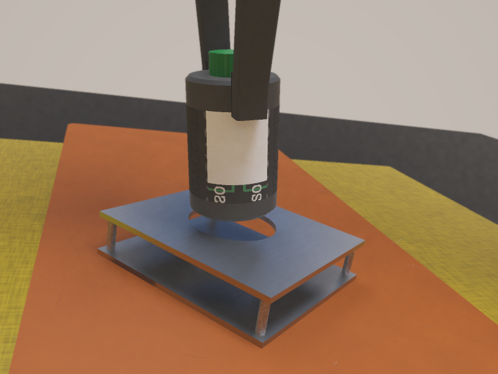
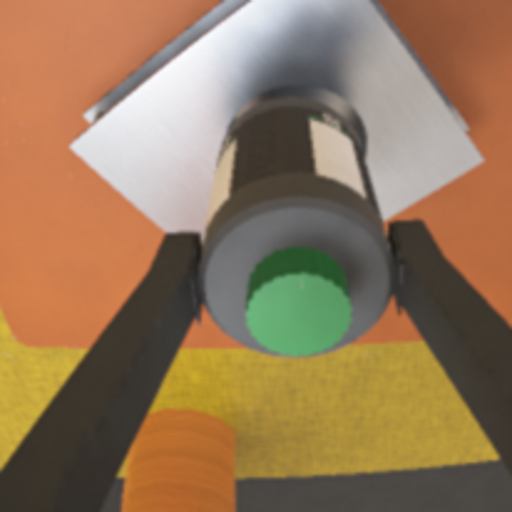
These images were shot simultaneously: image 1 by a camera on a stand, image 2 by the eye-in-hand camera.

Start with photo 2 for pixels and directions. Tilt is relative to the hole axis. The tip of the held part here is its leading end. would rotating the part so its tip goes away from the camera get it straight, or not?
no

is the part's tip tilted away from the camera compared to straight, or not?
yes

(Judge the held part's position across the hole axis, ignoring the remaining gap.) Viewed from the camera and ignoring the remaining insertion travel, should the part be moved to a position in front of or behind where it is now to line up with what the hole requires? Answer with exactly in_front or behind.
behind
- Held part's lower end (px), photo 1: (233, 204)
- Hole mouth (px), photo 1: (232, 221)
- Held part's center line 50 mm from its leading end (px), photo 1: (233, 123)
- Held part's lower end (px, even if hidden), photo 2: (290, 162)
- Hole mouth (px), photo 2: (296, 149)
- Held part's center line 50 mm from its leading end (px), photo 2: (294, 234)
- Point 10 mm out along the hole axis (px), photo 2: (297, 163)
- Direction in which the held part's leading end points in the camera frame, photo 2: [-0.05, -0.47, 0.88]
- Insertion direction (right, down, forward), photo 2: [-0.06, -0.60, 0.80]
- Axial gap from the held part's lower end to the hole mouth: 12.1 mm
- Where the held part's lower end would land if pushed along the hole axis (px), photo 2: (289, 145)
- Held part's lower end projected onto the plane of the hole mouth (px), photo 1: (230, 223)
